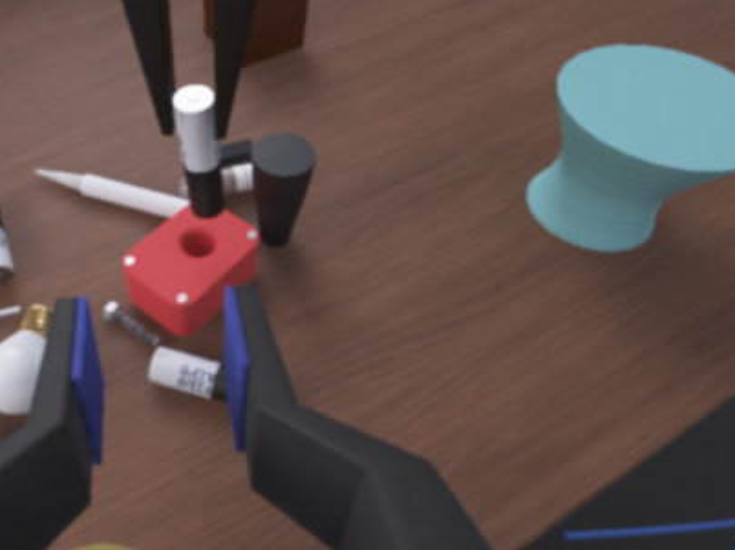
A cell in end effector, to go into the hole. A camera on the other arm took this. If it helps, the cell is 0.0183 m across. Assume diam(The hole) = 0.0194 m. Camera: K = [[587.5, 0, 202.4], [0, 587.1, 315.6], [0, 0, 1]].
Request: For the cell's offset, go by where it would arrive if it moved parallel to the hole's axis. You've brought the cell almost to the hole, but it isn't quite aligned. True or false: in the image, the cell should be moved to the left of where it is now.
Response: True
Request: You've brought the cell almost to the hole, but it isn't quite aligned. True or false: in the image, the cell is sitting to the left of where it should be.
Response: False
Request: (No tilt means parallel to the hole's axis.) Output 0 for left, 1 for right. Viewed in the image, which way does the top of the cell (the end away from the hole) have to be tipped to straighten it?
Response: 1
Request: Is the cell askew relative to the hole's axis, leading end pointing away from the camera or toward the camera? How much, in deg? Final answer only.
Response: 0.4 degrees away
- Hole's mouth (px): (198, 242)
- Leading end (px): (208, 206)
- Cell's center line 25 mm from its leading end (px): (202, 170)
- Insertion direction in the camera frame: [0.03, 0.56, 0.83]
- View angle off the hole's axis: 41.4 degrees
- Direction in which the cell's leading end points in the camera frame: [0.10, 0.55, 0.83]
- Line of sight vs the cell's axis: 44.5 degrees
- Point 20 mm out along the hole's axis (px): (197, 216)
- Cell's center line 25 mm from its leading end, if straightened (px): (207, 169)
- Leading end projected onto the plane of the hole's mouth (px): (208, 240)
